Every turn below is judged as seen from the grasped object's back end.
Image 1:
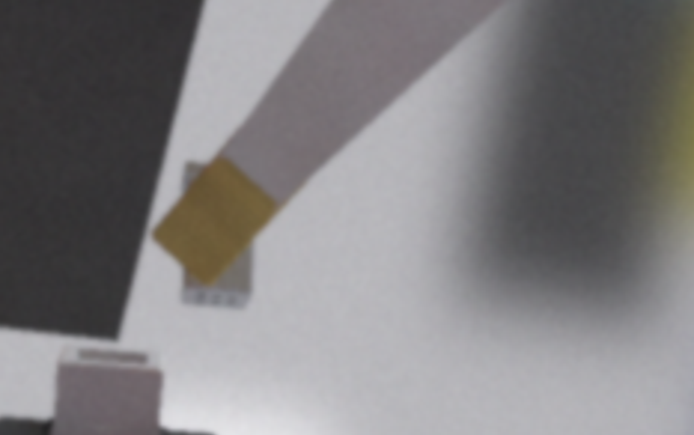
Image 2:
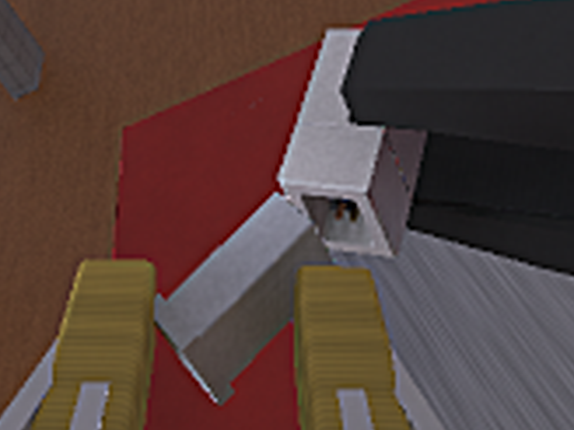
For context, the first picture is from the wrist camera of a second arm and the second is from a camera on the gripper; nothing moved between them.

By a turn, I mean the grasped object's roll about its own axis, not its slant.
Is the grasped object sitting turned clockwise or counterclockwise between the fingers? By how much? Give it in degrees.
32° counterclockwise
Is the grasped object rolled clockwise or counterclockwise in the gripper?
Counterclockwise
